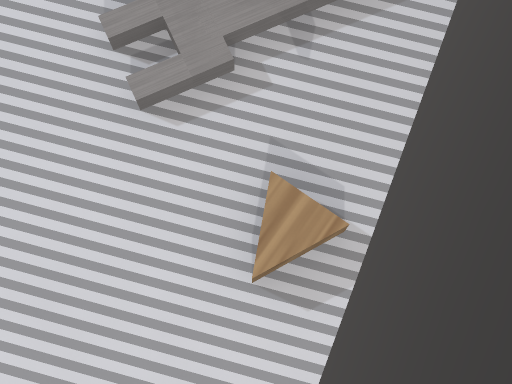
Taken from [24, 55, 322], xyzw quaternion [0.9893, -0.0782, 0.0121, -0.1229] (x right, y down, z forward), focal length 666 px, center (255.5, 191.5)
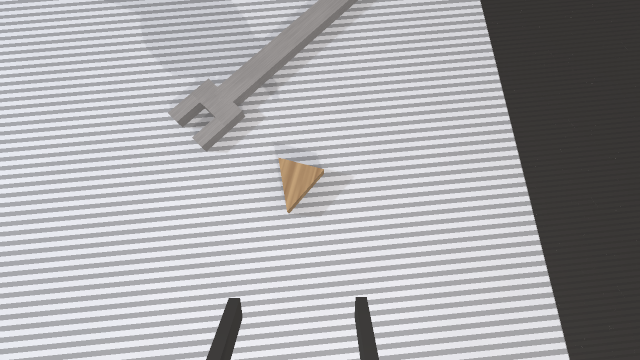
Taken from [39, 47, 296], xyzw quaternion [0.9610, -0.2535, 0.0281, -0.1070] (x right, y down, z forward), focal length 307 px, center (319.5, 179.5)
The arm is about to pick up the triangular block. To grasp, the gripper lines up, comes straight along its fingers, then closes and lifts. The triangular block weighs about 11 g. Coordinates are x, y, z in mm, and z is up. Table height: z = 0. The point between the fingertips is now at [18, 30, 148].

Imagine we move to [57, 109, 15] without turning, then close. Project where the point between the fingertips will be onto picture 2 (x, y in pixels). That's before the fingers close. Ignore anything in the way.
[303, 180]

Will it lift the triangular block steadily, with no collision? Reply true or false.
false

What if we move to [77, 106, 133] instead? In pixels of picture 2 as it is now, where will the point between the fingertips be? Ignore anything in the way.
[327, 120]

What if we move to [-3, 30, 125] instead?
[266, 318]

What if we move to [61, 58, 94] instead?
[341, 217]

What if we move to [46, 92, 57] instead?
[299, 193]

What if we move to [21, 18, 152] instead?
[317, 329]

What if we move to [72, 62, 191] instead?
[381, 163]

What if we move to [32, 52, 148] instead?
[302, 246]

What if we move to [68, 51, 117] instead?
[361, 216]
